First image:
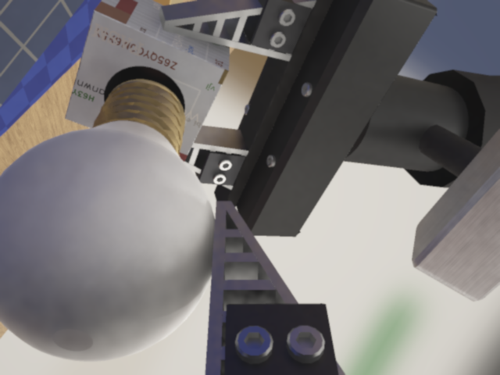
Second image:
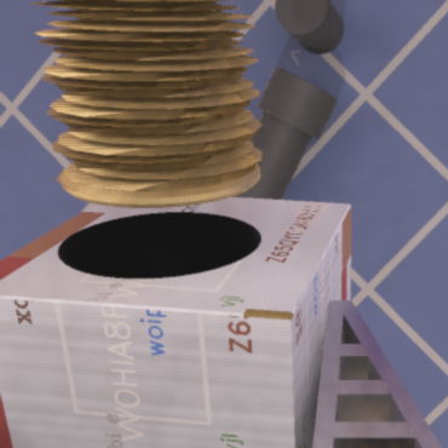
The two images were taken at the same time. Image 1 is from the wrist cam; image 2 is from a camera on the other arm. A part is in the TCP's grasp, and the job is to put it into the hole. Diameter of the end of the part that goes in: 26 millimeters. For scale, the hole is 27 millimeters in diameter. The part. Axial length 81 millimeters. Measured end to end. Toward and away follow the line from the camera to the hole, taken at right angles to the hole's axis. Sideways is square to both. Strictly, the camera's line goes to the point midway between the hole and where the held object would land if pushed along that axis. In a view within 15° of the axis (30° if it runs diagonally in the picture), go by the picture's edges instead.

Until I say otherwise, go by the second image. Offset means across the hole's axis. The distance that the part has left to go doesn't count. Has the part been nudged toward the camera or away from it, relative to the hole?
Toward it
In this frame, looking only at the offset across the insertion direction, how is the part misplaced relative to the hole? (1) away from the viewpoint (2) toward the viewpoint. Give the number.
2
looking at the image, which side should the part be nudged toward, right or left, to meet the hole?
left
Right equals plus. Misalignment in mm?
1.0 mm
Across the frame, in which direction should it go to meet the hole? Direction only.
left
